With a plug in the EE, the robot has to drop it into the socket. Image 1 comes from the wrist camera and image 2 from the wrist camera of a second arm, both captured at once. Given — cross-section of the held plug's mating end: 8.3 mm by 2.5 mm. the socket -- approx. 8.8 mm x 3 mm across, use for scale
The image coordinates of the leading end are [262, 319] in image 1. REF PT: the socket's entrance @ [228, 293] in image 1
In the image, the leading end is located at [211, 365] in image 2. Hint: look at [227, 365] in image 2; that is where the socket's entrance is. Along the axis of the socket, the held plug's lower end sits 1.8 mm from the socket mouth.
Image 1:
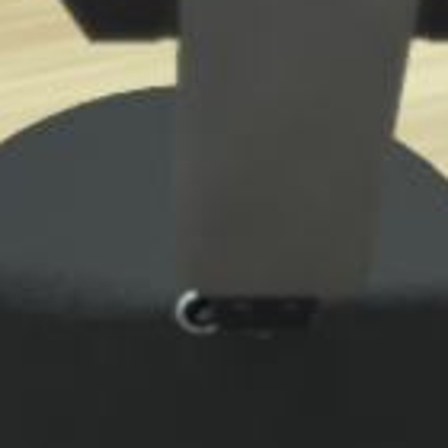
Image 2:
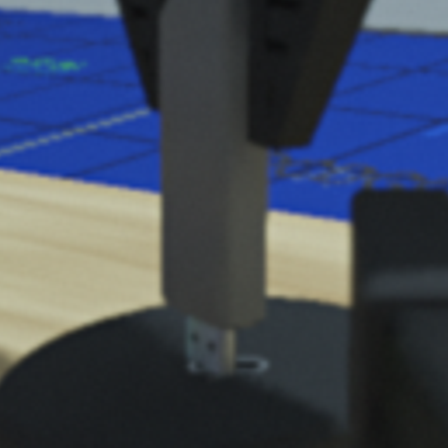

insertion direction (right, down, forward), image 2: [0.08, 0.93, 0.35]
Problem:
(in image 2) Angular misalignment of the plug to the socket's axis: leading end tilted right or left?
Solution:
left
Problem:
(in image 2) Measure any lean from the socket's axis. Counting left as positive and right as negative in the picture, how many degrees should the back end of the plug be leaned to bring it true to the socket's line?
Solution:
6.5°
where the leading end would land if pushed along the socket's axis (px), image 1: [261, 332]
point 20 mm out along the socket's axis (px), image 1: [227, 133]
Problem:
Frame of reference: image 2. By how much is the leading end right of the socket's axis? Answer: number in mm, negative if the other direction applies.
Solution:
-2.0
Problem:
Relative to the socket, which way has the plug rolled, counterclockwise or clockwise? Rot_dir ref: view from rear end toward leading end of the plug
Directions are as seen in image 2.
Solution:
clockwise
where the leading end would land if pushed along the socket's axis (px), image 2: [213, 379]
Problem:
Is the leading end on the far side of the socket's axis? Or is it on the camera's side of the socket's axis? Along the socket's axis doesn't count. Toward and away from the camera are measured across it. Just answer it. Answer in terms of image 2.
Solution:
camera's side
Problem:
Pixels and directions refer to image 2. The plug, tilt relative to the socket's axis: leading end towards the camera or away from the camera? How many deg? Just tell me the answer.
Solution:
0.1° towards
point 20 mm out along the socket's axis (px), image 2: [211, 209]
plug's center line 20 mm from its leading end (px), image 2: [213, 204]
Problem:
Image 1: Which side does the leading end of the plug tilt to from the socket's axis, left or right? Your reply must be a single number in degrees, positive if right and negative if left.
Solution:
-2.9
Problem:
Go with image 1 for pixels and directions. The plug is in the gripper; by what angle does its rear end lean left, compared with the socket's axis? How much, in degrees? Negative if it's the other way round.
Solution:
-2.9
